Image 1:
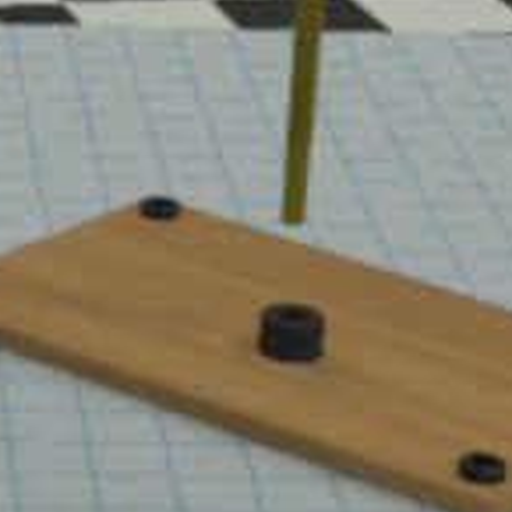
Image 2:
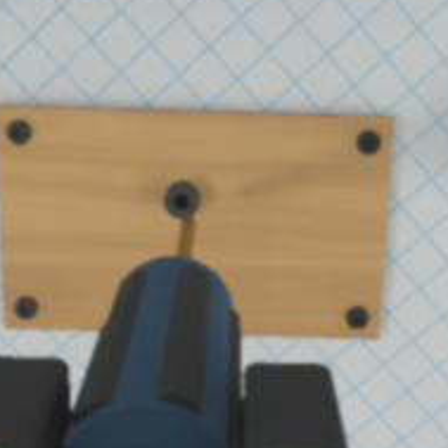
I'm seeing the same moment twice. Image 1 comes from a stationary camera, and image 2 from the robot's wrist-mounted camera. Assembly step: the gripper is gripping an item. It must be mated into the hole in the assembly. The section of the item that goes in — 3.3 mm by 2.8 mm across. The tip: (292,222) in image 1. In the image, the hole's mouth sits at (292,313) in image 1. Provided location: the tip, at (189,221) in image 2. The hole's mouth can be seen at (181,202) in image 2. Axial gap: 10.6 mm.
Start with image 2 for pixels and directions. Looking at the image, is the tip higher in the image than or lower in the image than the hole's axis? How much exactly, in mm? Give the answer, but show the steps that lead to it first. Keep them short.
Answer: Tip at (189,221), hole at (181,202)
Gap along the axis ≈ 10.6 mm
Pushed straight in, it lands at (192,212)
Its miss has a component of 10.1 px down in the image
Scale that way ≈ 4.54 px/mm
Offset = 10.1 / 4.54 = 2.2 mm
Answer: 2.2 mm lower
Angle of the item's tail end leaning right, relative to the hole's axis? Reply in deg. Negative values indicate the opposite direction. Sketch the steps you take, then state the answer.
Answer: Tip at (189,221)
50 mm back along its center line: (176,295)
If it were straight, that would be at (171,282)
The difference has a component of 4.8 px right
At about 6.04 px/mm, that's 4.8 / 6.04 = 0.8 mm
Its tail end leans asin(0.8 / 50) = 1° that way, so its tip points left
Answer: +1
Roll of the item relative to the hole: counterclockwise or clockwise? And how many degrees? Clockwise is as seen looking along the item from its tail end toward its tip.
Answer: Unclear from this view: probably between 32° clockwise and 6° counterclockwise. I'd look again from closer, or from another side.
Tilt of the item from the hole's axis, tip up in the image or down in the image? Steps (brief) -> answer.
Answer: Tip at (189,221)
50 mm back along its center line: (176,295)
If it were straight, that would be at (171,282)
The difference has a component of 13.5 px down in the image
At about 5.86 px/mm, that's 13.5 / 5.86 = 2.3 mm
Its tail end leans asin(2.3 / 50) = 3° that way, so its tip points up in the image
Answer: Up
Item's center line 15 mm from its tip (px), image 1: (302,102)
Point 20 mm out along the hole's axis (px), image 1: (303,157)
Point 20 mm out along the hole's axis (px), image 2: (175,220)
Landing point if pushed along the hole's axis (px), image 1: (287,303)
